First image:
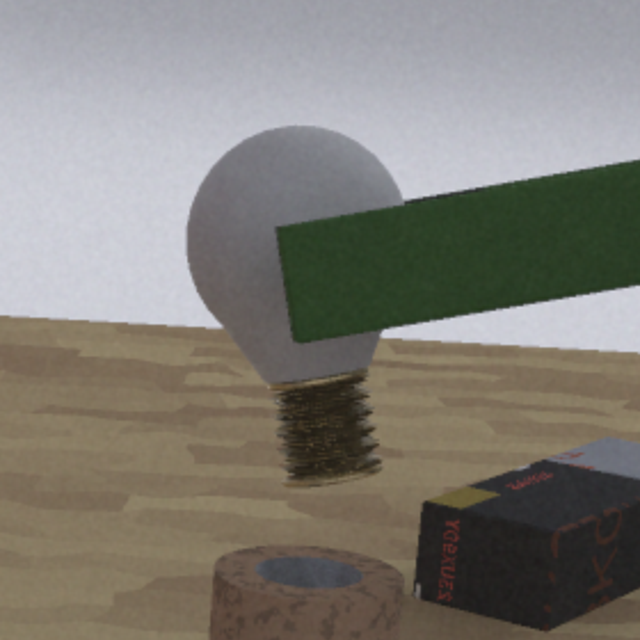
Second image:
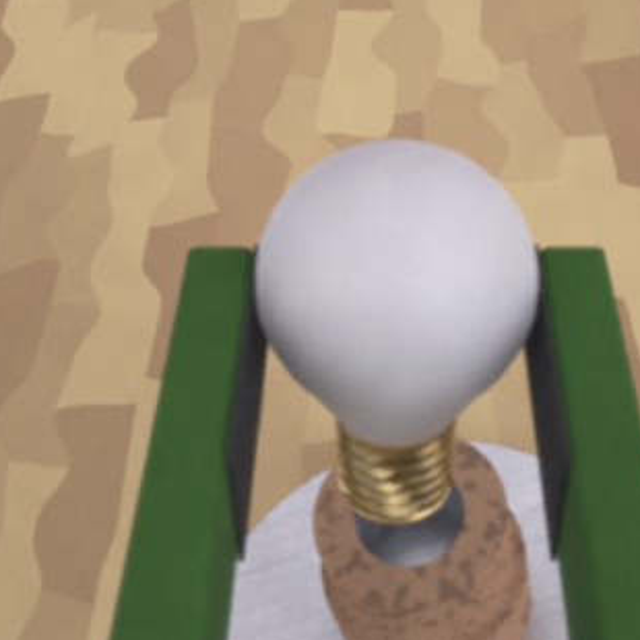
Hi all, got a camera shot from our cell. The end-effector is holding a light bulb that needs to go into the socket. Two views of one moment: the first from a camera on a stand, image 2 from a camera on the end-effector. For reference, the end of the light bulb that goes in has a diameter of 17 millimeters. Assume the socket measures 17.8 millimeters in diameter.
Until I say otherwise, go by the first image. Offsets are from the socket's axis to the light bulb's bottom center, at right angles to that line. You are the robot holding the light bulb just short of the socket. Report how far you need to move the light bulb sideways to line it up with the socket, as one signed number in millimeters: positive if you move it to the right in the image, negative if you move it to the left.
-2.6 mm
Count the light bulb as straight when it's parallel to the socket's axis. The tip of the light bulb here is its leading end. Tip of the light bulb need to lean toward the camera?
No
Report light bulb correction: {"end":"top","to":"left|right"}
{"end":"top","to":"right"}
